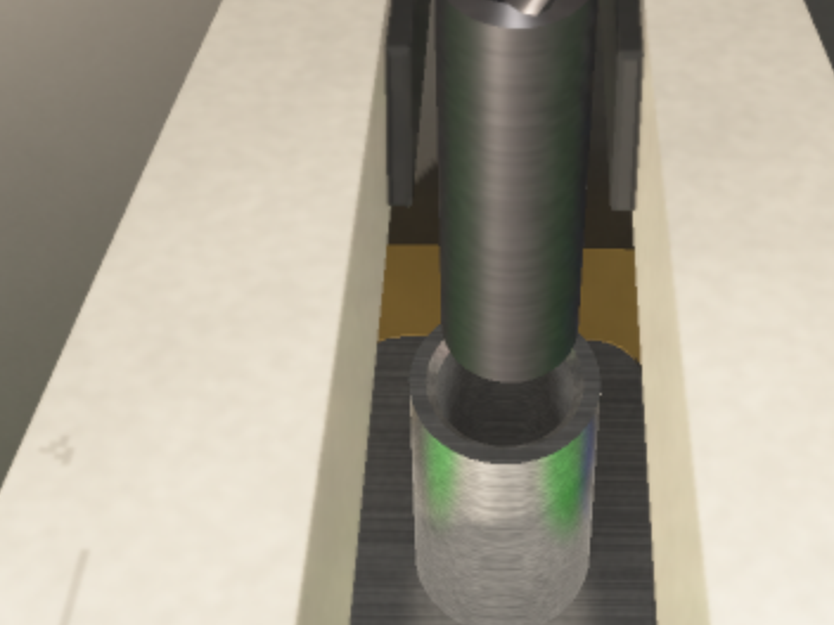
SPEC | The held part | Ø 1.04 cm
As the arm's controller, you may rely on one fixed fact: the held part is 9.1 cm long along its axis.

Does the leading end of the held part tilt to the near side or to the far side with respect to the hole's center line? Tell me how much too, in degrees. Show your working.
If it were straight, the held part would be seen about 37° from end-on
It's seen about 33° from end-on
Its back end leans 37 - 33 = 4° to the near side, so its leading end points to the far side
Answer: 4° to the far side
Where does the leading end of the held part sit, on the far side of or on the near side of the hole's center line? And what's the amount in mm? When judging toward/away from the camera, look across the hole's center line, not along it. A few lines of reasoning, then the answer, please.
Leading end at x=509, y=330, hole at x=505, y=380
Gap along the axis ≈ 15.2 mm
Pushed straight in, it lands at x=507, y=445
Its miss has a component of 65.0 px to the near side
Scale that way ≈ 10.49 px/mm
Offset = 65.0 / 10.49 = 6.2 mm
Answer: 6.2 mm to the near side
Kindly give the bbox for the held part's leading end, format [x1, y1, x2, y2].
[455, 284, 564, 377]
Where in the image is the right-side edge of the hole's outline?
x=574, y=381
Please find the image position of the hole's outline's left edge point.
x=435, y=379
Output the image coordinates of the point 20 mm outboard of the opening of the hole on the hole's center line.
x=507, y=224
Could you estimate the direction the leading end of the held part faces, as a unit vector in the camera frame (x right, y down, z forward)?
[-0.01, 0.73, 0.68]
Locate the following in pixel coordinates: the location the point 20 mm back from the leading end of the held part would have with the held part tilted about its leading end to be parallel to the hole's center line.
x=512, y=153
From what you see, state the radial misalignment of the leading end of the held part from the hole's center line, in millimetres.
6.2
